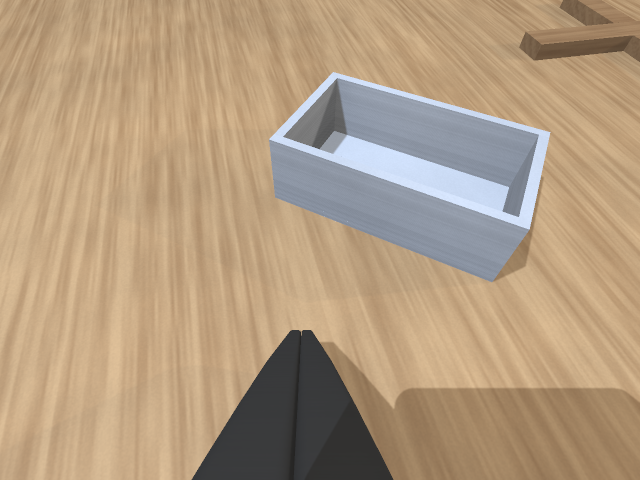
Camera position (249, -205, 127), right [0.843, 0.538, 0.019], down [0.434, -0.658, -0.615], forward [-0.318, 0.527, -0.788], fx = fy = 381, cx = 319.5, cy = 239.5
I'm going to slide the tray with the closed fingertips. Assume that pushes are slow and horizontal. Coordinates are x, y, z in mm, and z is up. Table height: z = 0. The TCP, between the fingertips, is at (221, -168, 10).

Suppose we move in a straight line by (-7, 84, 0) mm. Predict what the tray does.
It slides along with almost no turn.

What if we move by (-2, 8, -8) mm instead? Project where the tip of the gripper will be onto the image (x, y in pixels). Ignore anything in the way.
(310, 336)
